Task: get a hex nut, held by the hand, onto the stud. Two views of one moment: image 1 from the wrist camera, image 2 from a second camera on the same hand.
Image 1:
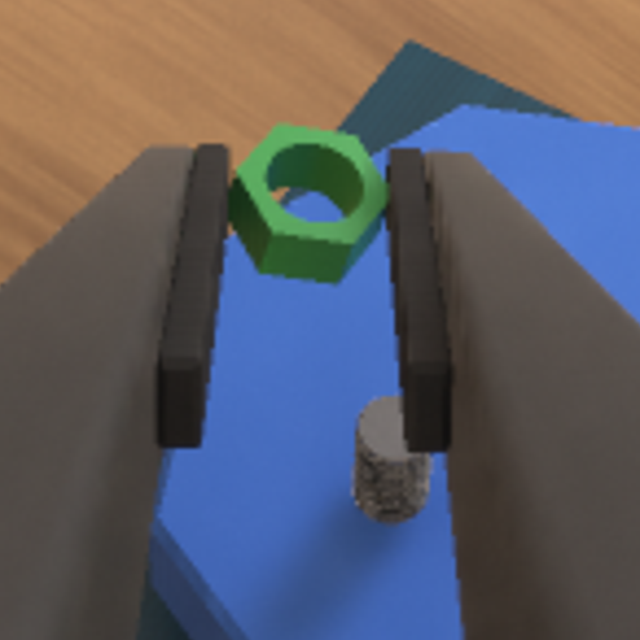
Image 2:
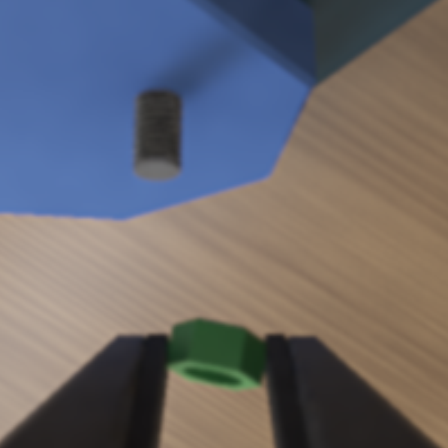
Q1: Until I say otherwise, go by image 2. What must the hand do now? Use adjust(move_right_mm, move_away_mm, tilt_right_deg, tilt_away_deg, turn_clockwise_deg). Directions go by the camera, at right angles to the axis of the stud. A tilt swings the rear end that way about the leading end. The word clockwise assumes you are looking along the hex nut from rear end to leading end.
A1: adjust(-7.5, -5.3, 11, -1, 0)
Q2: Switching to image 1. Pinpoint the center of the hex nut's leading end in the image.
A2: (300,226)
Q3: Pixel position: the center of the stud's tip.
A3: (395,427)
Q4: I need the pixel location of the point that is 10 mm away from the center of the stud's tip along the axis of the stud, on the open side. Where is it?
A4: (400,353)
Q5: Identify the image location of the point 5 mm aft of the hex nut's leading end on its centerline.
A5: (314,183)
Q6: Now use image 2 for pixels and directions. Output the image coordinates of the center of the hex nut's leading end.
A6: (220,332)
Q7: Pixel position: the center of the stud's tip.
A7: (157,171)
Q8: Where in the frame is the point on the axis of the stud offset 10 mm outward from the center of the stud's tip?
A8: (155,252)
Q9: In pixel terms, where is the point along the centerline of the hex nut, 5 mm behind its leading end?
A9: (212,375)
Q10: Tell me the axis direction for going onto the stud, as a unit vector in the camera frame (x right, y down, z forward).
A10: [0.02, -0.89, 0.45]
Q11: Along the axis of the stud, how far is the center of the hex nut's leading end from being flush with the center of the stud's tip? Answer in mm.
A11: 17.5 mm
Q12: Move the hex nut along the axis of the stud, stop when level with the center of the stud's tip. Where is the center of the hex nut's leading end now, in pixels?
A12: (220,190)
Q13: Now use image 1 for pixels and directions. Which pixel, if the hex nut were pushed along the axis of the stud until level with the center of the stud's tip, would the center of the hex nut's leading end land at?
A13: (298,362)
